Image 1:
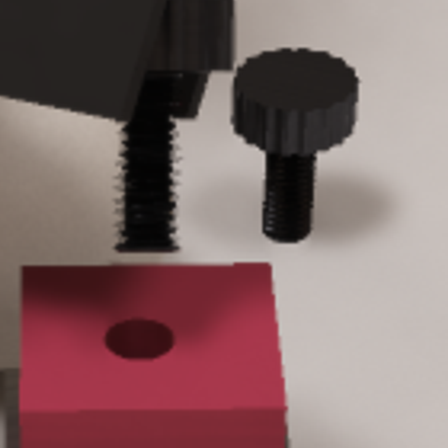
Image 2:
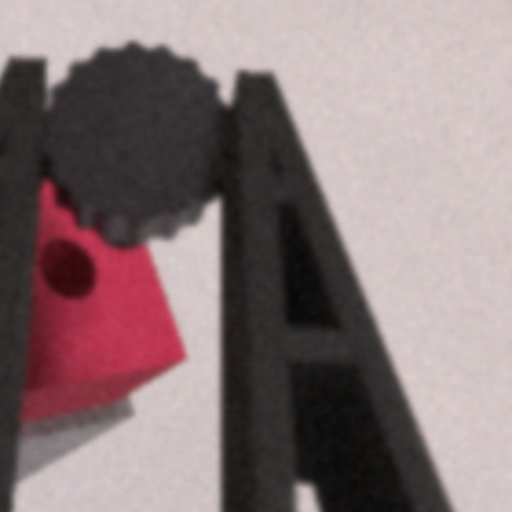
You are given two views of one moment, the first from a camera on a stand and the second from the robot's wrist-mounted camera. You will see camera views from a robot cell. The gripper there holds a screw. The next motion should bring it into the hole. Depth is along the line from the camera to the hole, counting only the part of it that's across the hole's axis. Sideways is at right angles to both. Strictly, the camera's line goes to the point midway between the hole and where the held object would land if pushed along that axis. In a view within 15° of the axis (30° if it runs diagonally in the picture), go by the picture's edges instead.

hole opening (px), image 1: (139, 339)
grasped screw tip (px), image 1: (147, 251)
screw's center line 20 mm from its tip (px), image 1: (148, 72)
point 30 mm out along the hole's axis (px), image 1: (144, 117)
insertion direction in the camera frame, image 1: [0.04, 0.74, 0.67]
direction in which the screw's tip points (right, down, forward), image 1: [0.01, 0.98, 0.18]
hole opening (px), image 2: (68, 268)
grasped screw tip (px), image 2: (125, 219)
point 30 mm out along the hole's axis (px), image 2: (208, 158)
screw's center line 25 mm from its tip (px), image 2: (136, 139)
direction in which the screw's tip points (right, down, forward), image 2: [-0.03, 0.40, 0.92]
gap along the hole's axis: 12.8 mm
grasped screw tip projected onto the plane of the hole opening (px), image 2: (70, 263)
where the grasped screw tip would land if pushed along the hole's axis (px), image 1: (145, 342)
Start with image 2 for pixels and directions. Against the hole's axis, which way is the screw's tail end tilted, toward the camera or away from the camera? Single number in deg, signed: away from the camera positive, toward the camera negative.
-29
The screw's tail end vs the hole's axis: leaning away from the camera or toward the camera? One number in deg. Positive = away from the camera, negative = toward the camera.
-29
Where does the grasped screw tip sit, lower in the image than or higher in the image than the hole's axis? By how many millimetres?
higher, 0.3 mm
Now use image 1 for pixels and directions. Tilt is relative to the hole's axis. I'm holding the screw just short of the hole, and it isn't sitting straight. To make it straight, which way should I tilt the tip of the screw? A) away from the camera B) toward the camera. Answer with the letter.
A
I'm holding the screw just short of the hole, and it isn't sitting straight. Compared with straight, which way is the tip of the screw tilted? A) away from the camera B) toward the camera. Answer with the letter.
B
